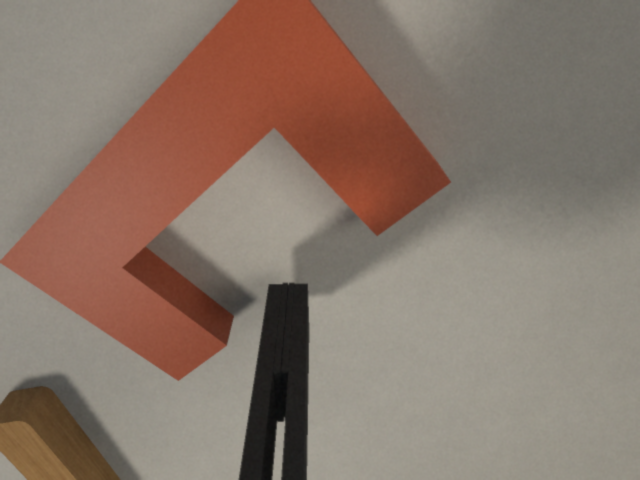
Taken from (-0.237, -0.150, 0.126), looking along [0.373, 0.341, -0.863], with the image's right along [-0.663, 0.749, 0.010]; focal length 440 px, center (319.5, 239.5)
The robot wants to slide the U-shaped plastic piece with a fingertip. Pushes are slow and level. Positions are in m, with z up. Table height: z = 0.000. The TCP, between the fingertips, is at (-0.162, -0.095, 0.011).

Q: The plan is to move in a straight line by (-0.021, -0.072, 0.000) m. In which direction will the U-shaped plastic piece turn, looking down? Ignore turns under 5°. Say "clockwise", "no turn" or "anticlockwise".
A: no turn

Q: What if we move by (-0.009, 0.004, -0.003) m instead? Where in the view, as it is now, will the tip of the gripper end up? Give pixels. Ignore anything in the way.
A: (316, 290)
